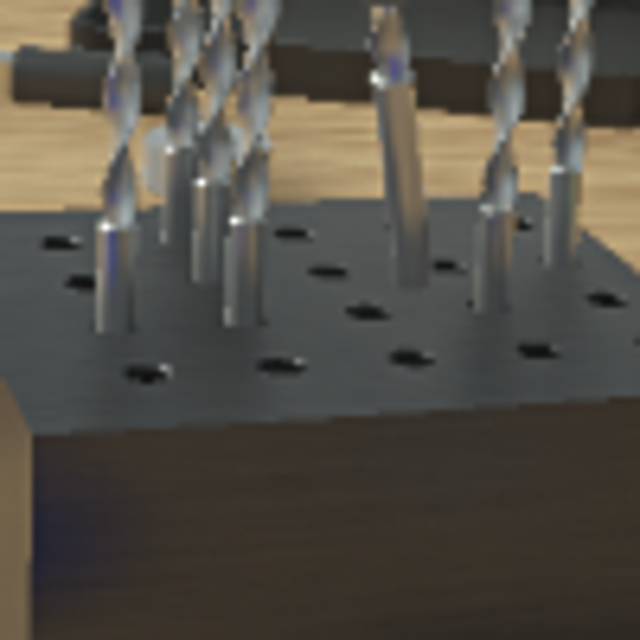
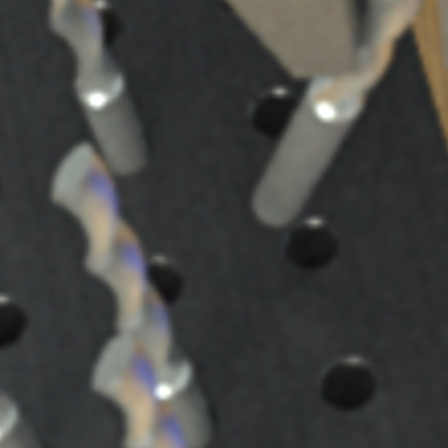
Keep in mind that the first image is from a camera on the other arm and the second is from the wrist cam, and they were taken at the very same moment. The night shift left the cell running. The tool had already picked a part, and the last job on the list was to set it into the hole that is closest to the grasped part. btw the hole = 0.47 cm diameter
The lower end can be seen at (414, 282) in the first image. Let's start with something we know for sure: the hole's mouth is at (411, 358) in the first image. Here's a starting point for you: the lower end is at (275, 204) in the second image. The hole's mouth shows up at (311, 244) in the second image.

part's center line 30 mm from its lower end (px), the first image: (388, 37)
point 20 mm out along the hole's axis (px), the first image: (424, 173)
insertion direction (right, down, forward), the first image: [-0.05, 0.96, 0.27]
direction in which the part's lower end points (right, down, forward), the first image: [0.12, 0.82, 0.56]
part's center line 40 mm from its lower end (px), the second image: (381, 13)
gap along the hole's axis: 7.5 mm
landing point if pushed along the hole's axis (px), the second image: (286, 245)
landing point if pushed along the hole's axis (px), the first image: (409, 350)
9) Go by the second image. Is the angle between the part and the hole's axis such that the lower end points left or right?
left
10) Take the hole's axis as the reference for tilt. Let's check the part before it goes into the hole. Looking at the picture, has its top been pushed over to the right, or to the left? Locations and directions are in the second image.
Right
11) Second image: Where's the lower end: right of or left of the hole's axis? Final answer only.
left
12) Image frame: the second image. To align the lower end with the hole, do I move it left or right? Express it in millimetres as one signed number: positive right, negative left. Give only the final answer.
2.2
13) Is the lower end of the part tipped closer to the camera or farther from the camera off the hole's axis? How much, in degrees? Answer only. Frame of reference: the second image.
farther, 14 degrees
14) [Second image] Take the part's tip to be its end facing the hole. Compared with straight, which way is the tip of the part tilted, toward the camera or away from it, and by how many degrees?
Away from the camera, 14°
